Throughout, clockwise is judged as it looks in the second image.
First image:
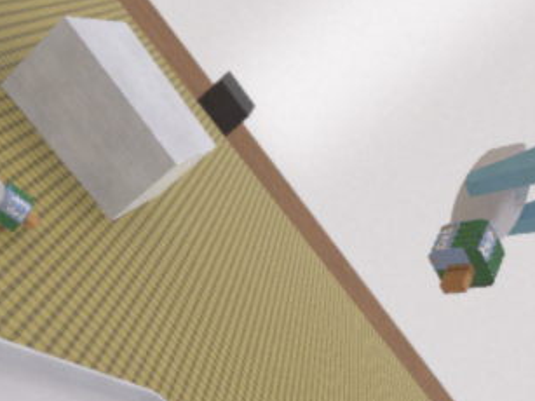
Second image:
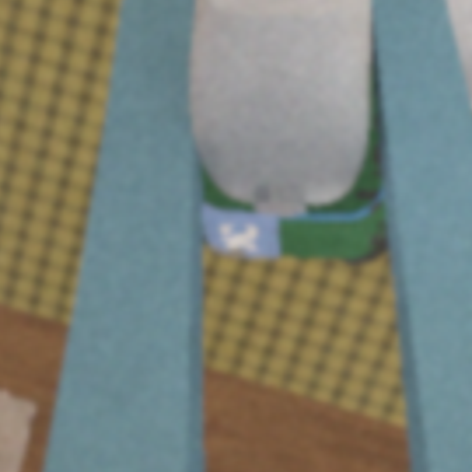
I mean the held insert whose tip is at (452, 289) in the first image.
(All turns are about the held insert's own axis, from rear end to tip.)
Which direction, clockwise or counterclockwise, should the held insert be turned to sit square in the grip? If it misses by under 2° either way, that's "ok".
Counterclockwise
